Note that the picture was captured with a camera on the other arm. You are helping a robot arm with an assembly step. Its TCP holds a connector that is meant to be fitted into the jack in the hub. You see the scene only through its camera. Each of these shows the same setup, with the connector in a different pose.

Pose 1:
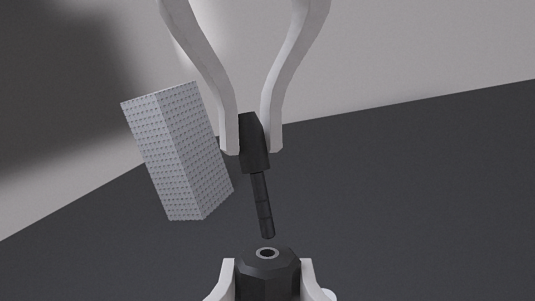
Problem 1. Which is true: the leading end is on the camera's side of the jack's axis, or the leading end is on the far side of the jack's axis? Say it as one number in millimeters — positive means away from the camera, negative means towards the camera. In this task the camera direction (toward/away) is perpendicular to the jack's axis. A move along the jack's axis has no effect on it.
2

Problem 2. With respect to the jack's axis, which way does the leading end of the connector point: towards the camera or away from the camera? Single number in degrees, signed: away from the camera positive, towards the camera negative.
-8

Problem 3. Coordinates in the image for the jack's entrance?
(267, 252)

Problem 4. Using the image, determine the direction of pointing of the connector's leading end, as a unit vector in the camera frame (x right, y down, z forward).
[0.19, 0.98, 0.06]

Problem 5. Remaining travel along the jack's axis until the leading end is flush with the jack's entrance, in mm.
6 mm

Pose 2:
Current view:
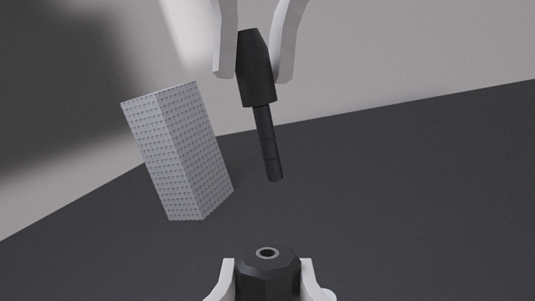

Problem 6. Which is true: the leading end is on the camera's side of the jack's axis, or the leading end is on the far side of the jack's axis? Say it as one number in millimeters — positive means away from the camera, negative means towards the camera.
-10

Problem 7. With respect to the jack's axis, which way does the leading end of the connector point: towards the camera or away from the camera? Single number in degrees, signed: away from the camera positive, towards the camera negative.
4

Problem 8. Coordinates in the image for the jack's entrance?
(267, 252)

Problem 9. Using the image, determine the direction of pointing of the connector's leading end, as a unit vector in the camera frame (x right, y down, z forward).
[0.19, 0.94, 0.26]

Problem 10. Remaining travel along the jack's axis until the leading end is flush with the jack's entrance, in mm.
36 mm

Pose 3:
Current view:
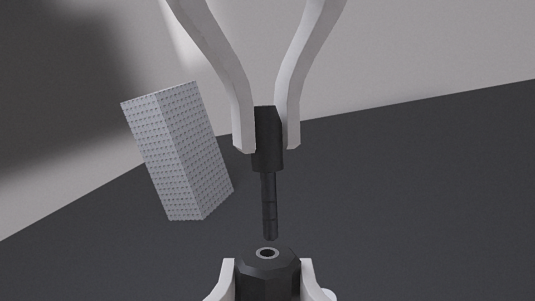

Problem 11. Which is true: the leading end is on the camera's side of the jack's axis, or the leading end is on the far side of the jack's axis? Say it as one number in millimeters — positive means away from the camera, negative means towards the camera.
-4

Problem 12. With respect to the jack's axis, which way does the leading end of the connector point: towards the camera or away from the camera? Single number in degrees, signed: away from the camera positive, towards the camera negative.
-2

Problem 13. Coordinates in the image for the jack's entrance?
(267, 252)

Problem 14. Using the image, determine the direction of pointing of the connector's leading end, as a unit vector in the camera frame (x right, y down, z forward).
[0.05, 0.98, 0.18]

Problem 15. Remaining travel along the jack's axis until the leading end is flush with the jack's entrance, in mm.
9 mm

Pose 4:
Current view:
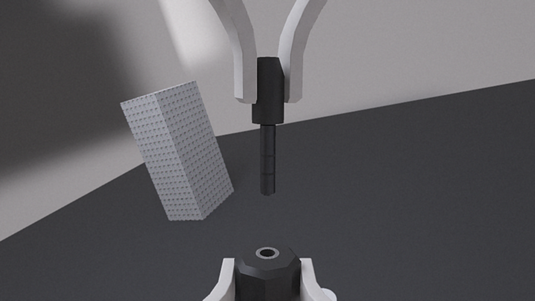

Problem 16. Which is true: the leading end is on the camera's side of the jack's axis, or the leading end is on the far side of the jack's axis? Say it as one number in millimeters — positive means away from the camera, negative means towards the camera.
0

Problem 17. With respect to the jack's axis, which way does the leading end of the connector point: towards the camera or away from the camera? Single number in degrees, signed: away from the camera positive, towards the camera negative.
0

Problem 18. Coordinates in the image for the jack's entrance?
(267, 252)

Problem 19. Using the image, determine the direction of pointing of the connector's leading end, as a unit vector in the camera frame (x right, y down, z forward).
[0.00, 0.98, 0.20]

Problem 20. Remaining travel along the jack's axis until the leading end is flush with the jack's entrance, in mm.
27 mm

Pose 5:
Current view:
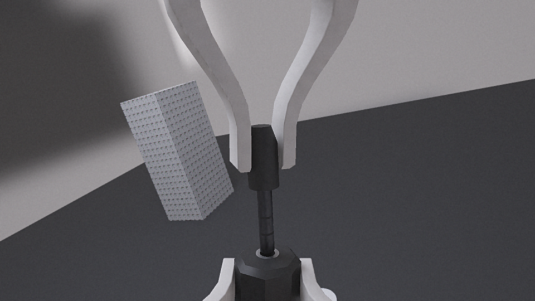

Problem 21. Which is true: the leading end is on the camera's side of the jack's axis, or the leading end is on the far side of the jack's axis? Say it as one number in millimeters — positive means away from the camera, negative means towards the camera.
0

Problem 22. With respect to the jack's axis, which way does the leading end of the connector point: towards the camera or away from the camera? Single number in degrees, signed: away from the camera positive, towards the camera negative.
1

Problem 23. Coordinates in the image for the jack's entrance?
(267, 252)

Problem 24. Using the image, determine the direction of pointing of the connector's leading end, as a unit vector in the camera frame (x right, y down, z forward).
[0.05, 0.97, 0.22]

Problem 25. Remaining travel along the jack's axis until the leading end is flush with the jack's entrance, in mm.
1 mm

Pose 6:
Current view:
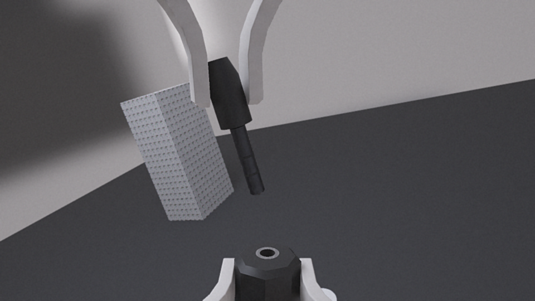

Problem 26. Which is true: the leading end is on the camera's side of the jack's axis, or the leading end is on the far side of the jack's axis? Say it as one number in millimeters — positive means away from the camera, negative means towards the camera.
-2

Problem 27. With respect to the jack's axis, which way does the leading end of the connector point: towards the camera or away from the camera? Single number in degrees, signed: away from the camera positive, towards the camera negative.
5

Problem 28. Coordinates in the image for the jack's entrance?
(267, 252)

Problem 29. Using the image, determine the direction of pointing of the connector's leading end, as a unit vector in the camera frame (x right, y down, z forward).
[0.27, 0.92, 0.28]

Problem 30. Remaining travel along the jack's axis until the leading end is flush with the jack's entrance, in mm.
28 mm

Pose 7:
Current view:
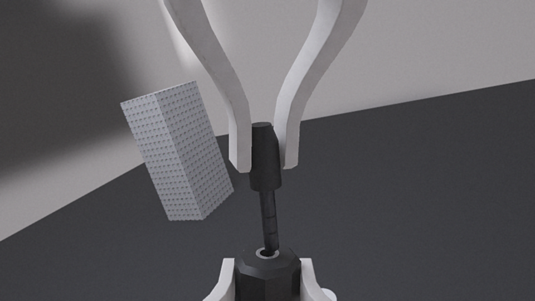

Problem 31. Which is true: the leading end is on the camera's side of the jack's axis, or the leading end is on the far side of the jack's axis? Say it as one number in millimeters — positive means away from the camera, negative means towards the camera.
-1

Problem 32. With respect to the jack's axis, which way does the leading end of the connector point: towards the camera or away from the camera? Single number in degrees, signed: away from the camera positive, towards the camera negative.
6

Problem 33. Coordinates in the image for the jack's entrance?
(267, 252)

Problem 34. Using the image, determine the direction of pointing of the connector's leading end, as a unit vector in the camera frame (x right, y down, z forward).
[0.09, 0.95, 0.30]

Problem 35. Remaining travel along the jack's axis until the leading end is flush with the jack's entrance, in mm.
2 mm

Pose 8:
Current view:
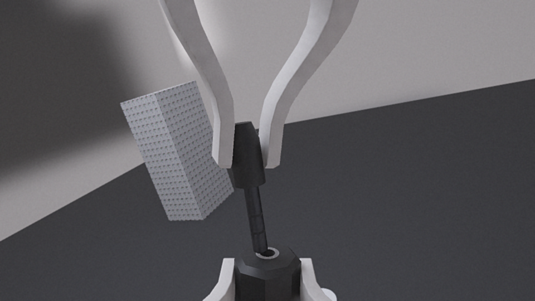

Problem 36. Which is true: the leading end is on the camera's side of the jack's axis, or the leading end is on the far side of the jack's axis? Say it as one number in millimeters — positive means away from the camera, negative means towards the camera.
-3

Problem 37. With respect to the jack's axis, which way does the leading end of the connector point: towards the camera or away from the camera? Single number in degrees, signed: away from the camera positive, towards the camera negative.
-2

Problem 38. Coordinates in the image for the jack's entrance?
(267, 252)

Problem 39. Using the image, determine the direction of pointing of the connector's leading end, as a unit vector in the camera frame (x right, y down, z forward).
[0.14, 0.97, 0.18]

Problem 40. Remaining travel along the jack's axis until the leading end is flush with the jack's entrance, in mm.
2 mm
